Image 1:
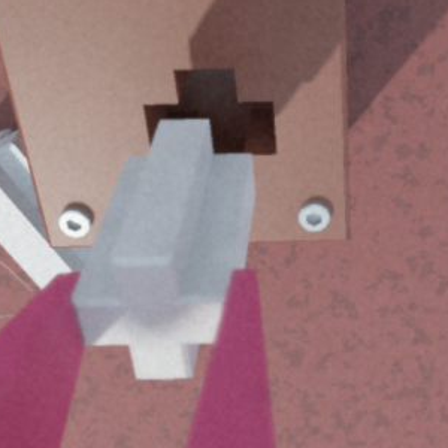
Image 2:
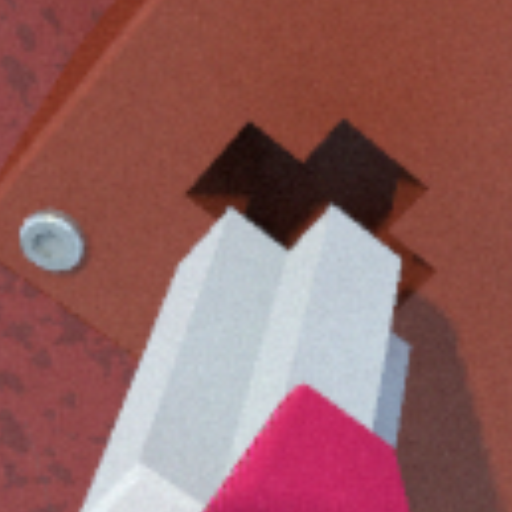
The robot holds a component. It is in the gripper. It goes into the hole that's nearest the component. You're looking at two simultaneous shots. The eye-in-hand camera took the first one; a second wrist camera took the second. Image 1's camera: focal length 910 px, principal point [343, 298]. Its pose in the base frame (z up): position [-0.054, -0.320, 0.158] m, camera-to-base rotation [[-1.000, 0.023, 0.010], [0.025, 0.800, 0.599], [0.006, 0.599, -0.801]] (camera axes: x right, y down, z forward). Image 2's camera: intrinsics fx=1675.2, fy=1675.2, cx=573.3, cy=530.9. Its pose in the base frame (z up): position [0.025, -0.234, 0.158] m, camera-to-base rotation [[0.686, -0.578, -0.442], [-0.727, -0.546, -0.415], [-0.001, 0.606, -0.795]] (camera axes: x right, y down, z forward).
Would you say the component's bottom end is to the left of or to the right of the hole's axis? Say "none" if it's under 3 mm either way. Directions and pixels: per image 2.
none
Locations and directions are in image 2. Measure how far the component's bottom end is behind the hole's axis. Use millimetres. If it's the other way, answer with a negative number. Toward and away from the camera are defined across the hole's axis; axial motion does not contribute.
-1
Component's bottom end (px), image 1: [193, 173]
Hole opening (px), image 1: [211, 130]
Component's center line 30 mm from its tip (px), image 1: [155, 312]
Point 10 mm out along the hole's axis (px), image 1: [203, 163]
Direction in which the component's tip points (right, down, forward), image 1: [0.00, -0.60, 0.80]
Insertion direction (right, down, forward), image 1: [-0.01, -0.60, 0.80]
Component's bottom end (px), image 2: [297, 302]
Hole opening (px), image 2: [311, 233]
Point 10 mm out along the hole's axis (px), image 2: [294, 296]
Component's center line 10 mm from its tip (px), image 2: [278, 375]
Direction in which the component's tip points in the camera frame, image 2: [0.00, -0.60, 0.80]
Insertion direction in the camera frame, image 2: [0.00, -0.61, 0.80]
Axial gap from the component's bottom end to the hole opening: 12 mm
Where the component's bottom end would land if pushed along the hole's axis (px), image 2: [318, 223]
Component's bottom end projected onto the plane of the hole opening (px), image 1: [204, 131]
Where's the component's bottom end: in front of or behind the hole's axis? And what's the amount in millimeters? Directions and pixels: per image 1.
0 mm
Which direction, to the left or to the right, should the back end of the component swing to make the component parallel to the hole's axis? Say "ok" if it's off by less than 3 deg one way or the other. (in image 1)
ok
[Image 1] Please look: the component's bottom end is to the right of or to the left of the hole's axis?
Left
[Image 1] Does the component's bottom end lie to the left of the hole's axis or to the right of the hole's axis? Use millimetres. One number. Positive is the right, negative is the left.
-1
